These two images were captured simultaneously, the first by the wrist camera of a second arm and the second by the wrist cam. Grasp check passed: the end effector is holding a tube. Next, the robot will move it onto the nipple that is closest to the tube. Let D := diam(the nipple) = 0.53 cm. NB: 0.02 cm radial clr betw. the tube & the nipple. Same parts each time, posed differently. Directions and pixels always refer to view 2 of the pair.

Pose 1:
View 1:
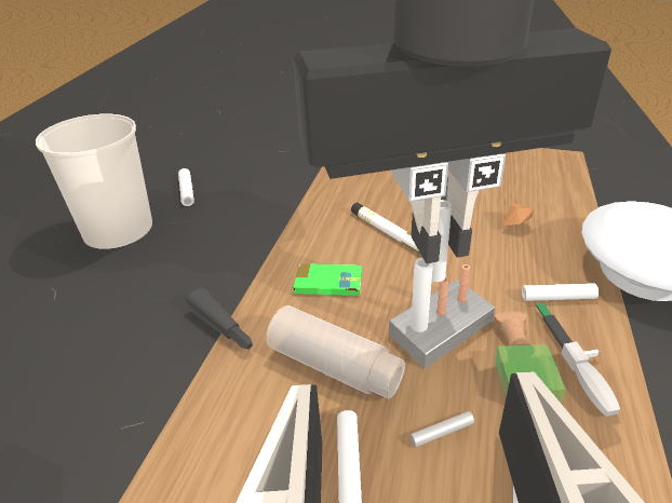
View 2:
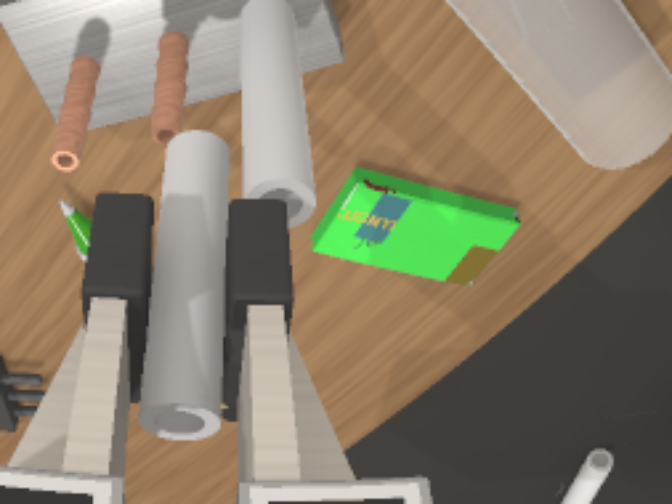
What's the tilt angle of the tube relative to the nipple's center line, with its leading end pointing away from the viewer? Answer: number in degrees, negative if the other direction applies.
-4
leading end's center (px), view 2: [198, 151]
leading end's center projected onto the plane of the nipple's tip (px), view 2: [198, 137]

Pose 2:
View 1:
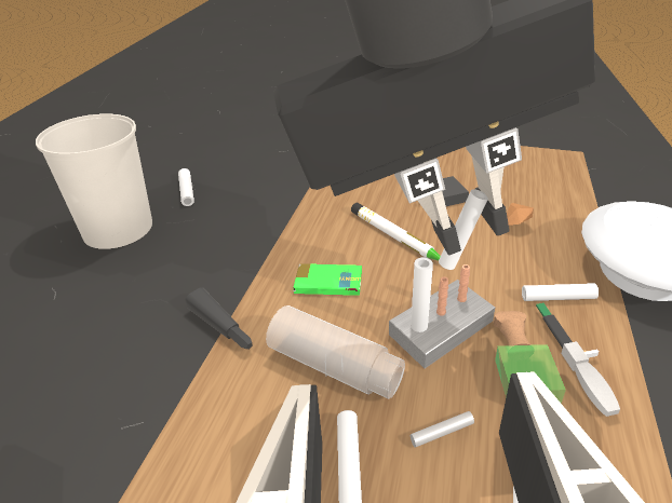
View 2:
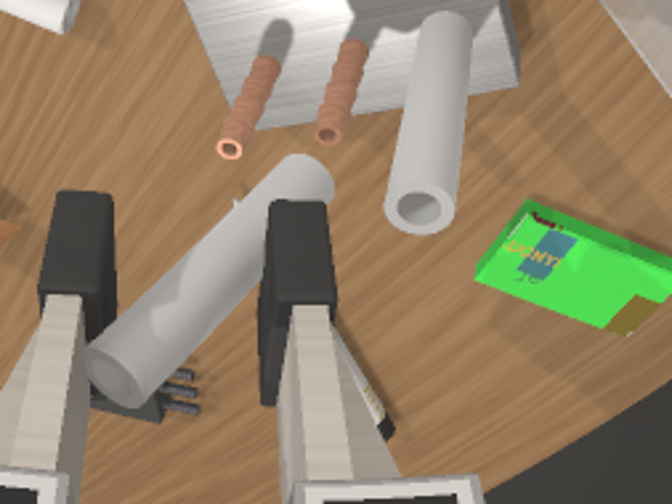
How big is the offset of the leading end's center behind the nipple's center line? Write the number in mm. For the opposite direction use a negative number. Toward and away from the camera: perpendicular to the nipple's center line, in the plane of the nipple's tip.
2
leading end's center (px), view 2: [307, 179]
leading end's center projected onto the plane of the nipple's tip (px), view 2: [320, 141]
